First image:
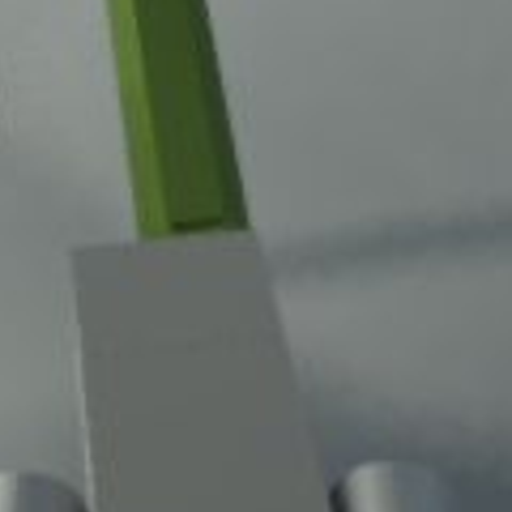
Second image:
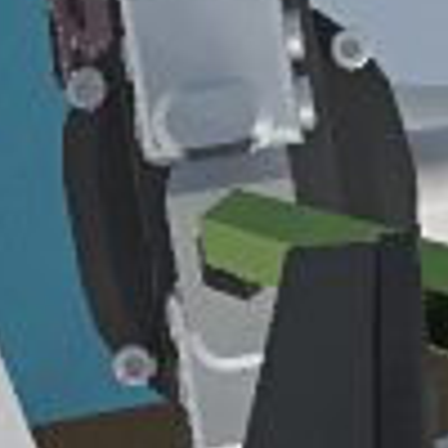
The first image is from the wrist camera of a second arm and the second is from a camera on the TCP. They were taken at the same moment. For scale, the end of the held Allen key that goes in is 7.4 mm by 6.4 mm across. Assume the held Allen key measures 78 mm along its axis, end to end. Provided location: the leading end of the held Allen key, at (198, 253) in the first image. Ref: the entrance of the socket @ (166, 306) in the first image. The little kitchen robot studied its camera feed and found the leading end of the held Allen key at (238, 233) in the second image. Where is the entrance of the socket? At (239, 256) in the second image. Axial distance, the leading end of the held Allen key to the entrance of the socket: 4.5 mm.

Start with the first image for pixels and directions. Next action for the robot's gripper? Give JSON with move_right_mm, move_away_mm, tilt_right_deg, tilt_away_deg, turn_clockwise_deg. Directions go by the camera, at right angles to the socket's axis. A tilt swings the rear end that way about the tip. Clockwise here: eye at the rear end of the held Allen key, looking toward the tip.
{"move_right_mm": -2.6, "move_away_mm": -0.1, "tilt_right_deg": -2, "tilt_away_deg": 20, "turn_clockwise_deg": -4}
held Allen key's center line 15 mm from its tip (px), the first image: (168, 73)
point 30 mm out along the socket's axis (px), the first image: (124, 59)
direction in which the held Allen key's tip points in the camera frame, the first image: [0.17, 0.69, -0.70]
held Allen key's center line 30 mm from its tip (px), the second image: (389, 280)
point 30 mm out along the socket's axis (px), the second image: (240, 327)
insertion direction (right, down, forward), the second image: [-0.12, -0.17, 0.98]
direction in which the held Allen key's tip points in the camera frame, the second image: [-0.44, -0.12, 0.89]
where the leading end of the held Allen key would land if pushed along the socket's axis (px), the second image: (238, 224)
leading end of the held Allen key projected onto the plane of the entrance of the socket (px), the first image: (207, 298)
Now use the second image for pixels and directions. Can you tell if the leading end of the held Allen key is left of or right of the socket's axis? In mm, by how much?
left, 0.1 mm
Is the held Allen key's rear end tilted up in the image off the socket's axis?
yes
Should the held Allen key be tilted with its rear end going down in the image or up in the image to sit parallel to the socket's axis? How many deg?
down, 2 degrees
